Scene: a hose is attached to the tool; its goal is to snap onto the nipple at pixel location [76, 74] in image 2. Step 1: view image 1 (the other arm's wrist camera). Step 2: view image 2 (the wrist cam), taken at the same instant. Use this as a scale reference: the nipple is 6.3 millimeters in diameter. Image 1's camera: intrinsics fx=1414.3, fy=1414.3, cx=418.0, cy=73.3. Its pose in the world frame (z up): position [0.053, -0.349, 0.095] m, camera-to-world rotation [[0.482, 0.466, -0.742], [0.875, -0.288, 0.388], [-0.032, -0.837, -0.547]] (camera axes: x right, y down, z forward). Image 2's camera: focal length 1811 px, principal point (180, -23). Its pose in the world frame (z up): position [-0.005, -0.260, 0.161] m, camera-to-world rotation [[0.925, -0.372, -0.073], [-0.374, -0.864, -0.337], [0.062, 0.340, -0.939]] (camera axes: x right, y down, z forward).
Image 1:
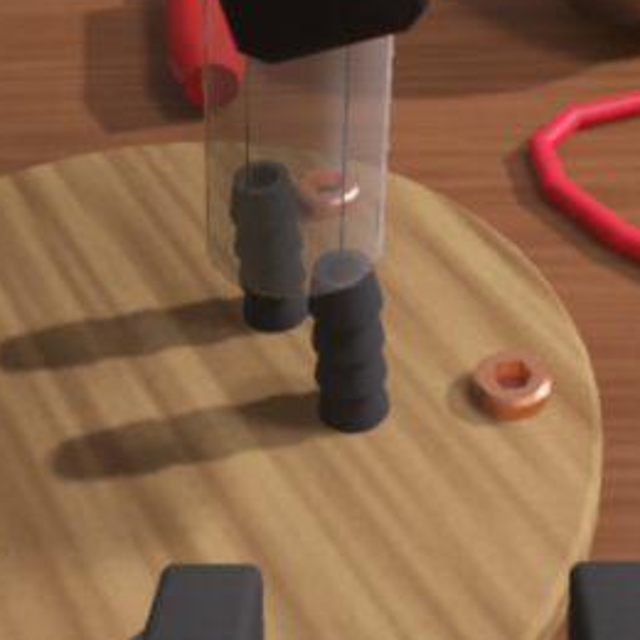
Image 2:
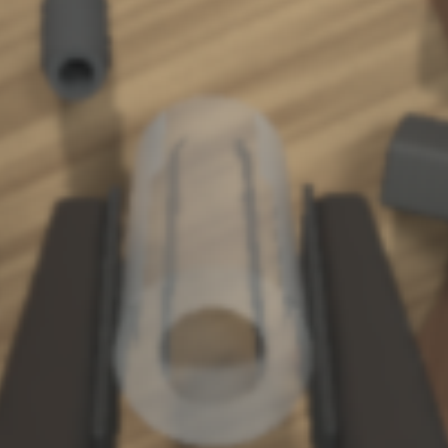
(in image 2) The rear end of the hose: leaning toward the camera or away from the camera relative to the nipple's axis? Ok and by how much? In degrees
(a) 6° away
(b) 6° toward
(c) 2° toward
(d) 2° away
b

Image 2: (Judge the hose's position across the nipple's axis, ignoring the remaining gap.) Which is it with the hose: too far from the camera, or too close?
Too far from the camera, 4.3 mm.

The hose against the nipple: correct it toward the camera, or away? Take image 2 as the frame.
toward the camera

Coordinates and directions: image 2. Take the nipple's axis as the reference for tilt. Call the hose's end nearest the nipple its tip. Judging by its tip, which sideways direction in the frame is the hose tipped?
Right

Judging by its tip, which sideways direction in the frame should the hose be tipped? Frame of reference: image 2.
Left

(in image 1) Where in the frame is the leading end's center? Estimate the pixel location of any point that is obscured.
(294, 246)

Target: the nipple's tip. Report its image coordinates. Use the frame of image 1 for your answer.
(342, 268)

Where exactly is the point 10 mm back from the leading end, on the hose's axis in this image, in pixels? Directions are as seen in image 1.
(296, 122)

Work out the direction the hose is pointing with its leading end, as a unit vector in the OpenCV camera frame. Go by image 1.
[-0.06, 0.88, 0.47]

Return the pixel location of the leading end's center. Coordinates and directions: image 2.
(210, 167)

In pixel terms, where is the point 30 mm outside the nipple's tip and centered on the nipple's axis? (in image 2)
(79, 245)

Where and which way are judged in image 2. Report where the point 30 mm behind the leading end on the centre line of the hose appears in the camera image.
(212, 333)

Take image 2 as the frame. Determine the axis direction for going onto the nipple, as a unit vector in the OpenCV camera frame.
[-0.06, -0.34, 0.94]

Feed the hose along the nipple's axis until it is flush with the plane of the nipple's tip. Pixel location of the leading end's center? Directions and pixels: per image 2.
(200, 108)

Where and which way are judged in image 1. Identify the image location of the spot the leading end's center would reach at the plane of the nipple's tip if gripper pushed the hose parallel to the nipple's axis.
(307, 365)

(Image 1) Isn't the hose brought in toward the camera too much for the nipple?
Yes

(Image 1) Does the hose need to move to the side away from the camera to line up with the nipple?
Yes
